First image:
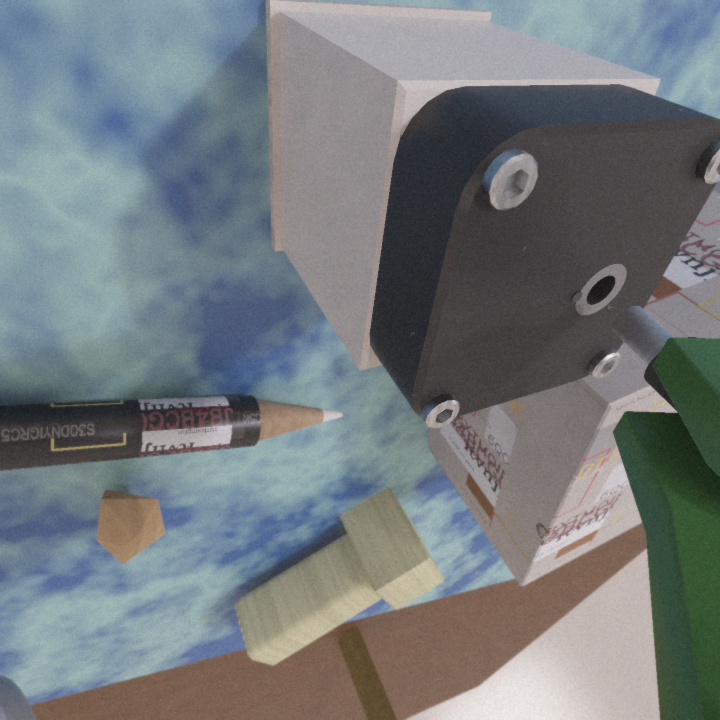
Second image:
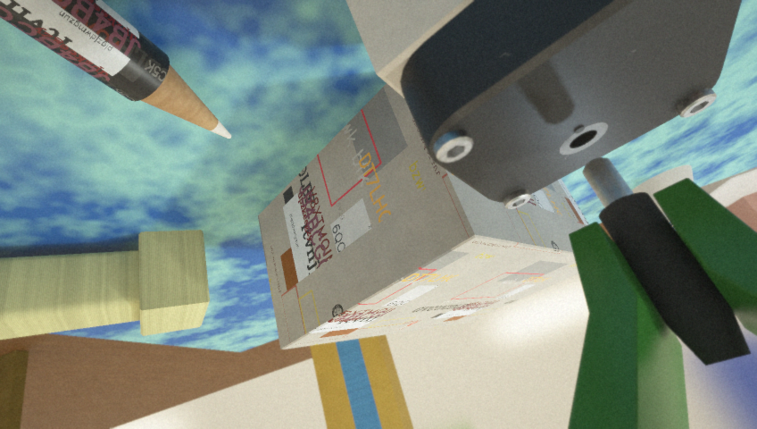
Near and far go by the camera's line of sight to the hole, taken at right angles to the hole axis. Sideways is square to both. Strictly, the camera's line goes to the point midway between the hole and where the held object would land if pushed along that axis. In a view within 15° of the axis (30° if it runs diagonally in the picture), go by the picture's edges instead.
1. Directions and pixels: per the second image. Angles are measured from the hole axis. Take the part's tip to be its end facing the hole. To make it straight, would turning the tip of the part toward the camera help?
Yes

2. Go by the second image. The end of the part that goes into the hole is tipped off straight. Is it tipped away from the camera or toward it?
away

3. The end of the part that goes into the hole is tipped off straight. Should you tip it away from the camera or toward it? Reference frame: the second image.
toward

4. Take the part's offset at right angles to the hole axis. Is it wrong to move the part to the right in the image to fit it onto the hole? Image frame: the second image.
No

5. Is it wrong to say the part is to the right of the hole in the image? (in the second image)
Yes
